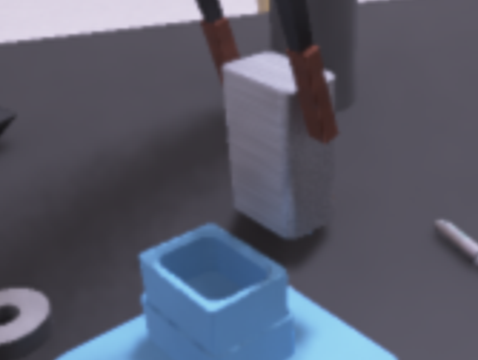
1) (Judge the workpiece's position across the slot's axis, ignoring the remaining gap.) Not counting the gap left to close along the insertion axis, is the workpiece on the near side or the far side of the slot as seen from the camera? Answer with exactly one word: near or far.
far
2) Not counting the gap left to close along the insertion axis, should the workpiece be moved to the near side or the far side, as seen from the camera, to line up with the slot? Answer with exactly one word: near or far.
near
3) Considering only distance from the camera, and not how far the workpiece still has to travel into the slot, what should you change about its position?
Move it closer to the camera
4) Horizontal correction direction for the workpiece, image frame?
left
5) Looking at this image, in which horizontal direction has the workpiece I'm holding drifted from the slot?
To the right.
